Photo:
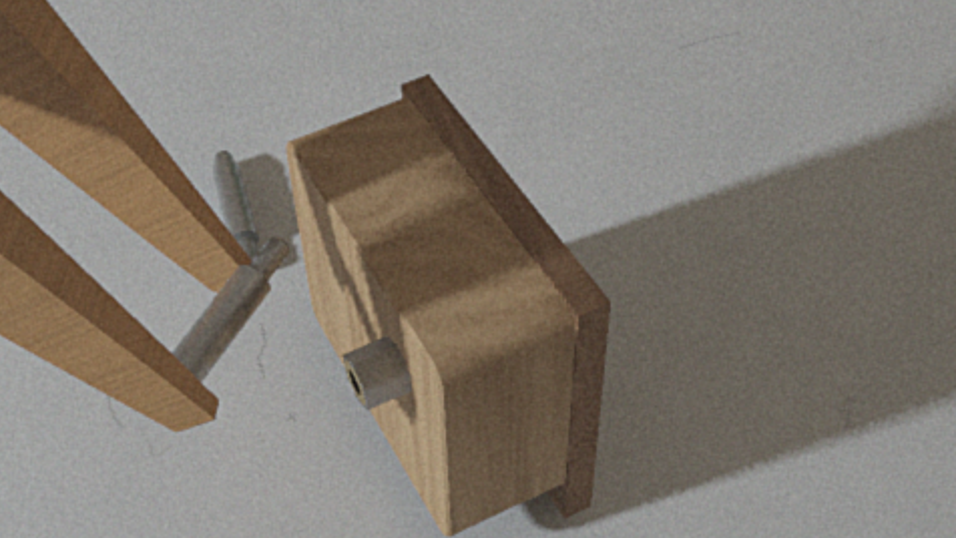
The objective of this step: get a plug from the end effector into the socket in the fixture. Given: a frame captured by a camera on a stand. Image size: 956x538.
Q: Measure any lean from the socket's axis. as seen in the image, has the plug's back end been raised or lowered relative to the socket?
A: it's been lowered.
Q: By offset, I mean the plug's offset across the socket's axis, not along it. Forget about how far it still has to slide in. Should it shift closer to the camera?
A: Yes
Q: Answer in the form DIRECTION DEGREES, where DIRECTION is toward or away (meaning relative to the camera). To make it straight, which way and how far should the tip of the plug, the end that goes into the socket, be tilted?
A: toward 18
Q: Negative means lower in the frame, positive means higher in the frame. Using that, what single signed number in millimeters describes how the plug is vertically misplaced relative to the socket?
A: +34.2 mm
